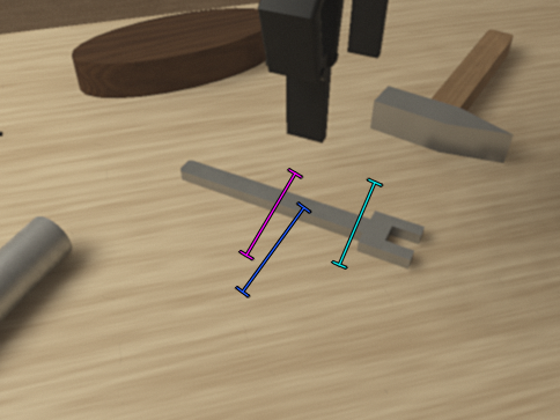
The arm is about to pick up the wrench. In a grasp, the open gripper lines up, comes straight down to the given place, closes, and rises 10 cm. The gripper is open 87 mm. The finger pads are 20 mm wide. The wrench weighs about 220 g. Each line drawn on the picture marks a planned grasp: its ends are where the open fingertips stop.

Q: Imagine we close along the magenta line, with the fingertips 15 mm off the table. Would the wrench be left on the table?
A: Yes.
